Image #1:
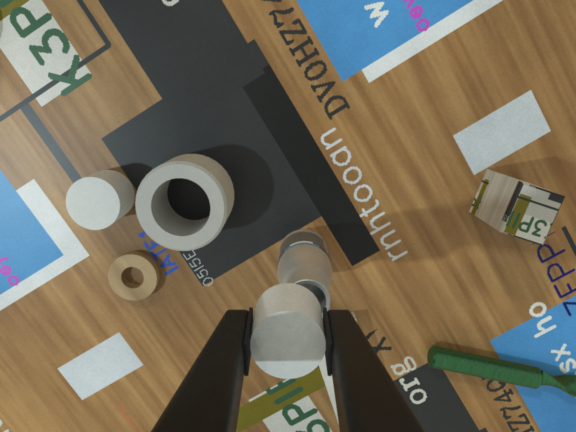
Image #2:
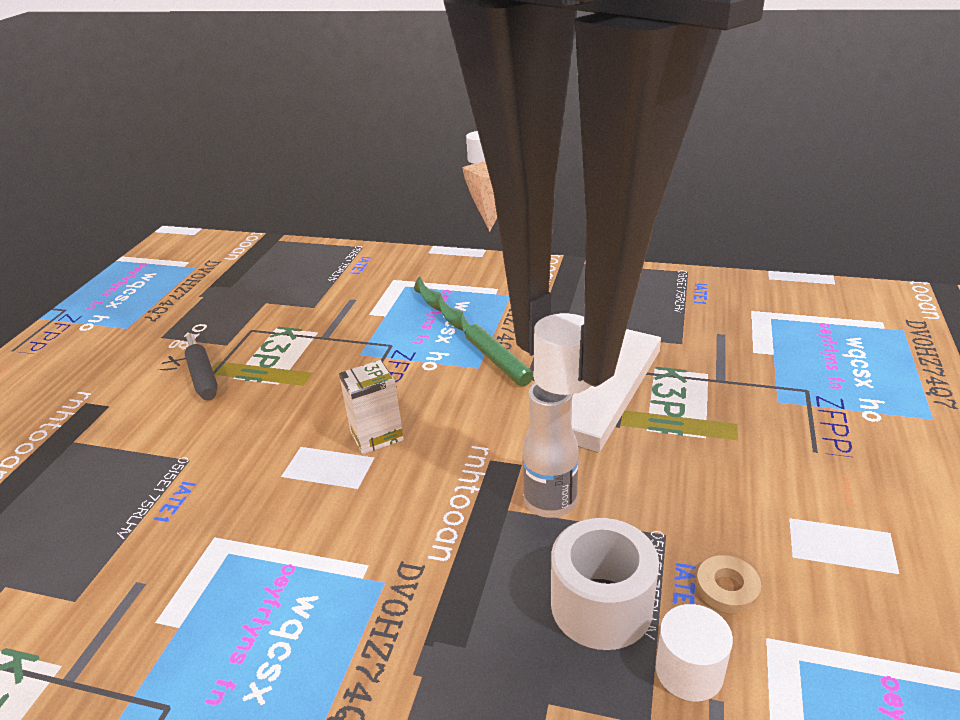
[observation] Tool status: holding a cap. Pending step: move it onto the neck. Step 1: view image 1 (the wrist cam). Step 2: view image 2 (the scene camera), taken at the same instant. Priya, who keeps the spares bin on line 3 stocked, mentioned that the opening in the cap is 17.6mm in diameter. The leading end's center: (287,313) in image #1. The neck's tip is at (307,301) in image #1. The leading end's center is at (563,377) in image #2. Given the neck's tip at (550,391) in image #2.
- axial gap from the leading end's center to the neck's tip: 9 mm
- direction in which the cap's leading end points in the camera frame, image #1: [0.00, -0.27, 0.96]
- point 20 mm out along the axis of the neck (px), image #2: (550,345)
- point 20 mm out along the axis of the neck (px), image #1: (309,328)
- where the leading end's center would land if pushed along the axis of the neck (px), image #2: (563,398)
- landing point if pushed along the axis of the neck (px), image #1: (288,301)
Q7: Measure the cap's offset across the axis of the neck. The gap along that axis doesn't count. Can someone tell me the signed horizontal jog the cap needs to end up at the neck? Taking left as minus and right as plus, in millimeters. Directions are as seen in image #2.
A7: -5 mm
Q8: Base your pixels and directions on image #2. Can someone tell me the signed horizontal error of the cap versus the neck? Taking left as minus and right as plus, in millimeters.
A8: +5 mm
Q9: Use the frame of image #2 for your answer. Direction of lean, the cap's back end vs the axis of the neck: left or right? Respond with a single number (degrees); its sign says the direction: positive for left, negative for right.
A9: -1
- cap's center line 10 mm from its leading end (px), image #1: (287,329)
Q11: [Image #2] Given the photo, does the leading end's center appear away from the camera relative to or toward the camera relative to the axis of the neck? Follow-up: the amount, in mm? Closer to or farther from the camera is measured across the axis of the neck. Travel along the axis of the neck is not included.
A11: 4 mm toward
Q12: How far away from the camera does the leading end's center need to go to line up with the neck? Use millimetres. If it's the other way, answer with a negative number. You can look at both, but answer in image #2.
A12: 4
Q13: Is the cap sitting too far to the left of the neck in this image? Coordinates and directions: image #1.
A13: Yes
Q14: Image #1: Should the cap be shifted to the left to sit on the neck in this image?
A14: No
